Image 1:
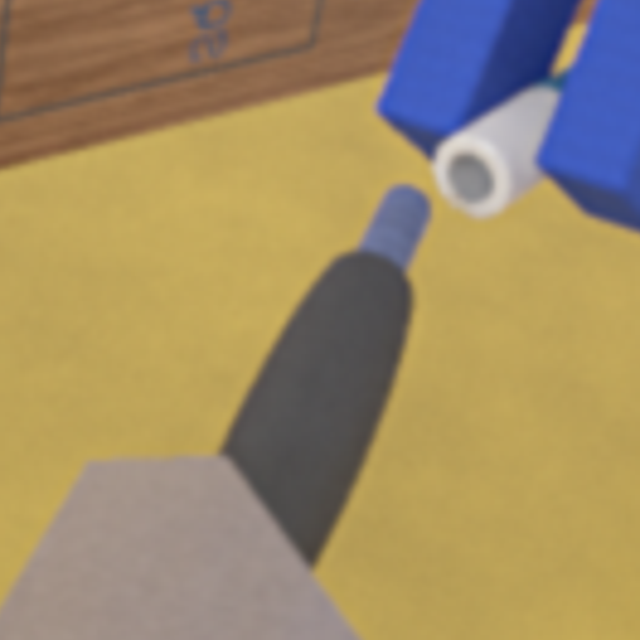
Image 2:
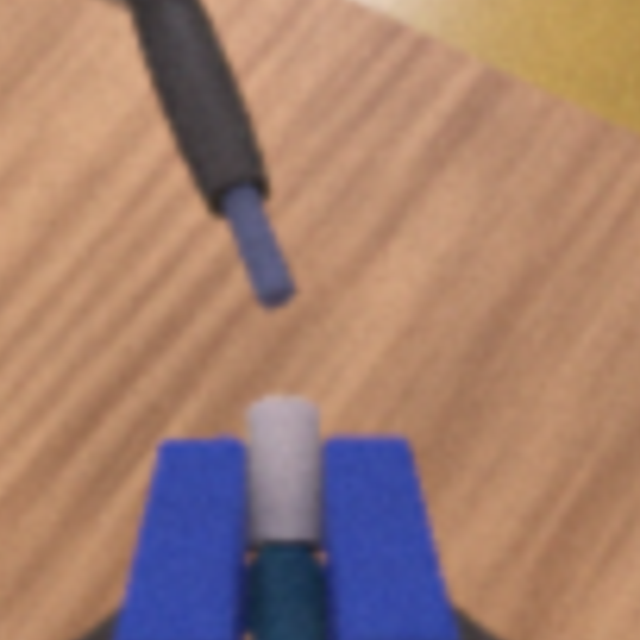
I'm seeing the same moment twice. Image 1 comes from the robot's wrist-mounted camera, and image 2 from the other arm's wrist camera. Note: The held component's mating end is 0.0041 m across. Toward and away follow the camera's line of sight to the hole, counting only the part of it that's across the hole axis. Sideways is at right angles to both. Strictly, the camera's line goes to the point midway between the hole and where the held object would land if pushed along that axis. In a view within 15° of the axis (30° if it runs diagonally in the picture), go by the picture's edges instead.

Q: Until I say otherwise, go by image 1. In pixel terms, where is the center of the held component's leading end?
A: x=407, y=206
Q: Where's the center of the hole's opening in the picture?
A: x=469, y=178
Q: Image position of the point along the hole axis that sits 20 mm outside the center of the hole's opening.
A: x=336, y=266
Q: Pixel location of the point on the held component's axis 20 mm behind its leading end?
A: x=341, y=350
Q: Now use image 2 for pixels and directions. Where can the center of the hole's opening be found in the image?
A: x=284, y=409
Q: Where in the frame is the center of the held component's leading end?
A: x=278, y=298
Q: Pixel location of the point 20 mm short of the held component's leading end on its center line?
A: x=217, y=142
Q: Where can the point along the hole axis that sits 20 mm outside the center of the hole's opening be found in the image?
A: x=282, y=223
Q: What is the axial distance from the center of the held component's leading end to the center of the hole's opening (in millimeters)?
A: 11
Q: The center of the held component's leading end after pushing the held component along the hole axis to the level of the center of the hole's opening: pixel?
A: x=279, y=403
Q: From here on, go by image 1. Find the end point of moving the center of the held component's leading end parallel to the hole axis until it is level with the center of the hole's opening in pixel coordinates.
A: x=476, y=161
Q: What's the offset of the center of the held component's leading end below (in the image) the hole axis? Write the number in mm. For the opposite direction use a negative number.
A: -1
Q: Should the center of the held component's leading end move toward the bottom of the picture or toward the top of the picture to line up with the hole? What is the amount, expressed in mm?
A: 1 mm down
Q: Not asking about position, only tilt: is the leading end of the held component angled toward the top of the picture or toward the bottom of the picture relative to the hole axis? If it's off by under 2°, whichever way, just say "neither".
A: up
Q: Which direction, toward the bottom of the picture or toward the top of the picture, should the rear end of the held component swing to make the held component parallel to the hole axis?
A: up
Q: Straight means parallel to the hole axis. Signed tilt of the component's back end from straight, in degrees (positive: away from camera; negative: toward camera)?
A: -9.2°
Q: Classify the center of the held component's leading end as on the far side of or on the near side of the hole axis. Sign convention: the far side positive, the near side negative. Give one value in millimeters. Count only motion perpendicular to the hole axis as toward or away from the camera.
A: -2
